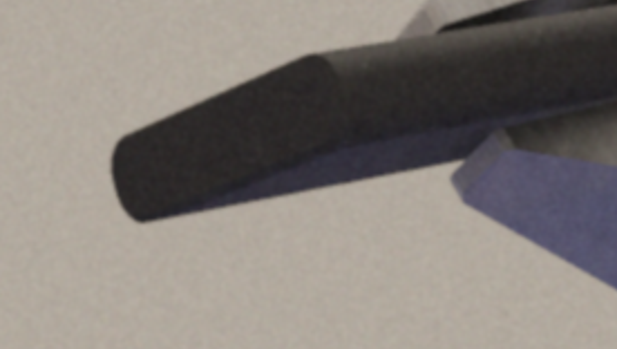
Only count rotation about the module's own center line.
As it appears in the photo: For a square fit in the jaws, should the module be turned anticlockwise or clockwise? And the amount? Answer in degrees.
19 deg anticlockwise
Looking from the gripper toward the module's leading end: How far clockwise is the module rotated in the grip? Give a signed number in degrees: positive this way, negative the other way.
-19
